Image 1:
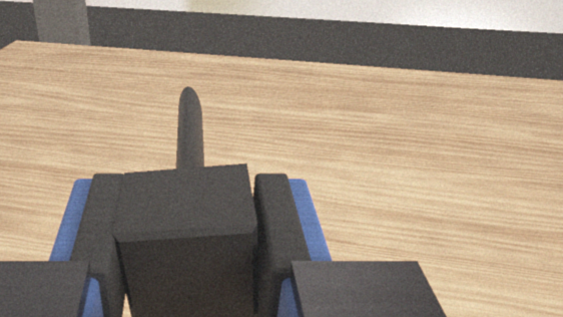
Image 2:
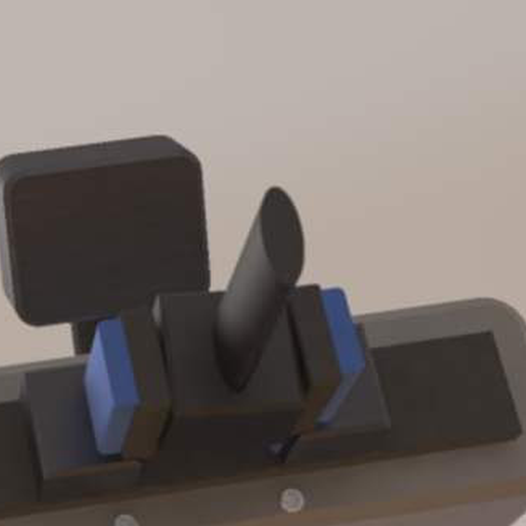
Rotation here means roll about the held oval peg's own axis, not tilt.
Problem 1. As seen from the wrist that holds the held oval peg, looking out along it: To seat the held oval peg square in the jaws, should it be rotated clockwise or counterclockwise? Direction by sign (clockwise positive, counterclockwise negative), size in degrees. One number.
5
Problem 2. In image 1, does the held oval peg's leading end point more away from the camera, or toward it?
away
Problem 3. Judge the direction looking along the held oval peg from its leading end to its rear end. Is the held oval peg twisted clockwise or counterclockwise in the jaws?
clockwise
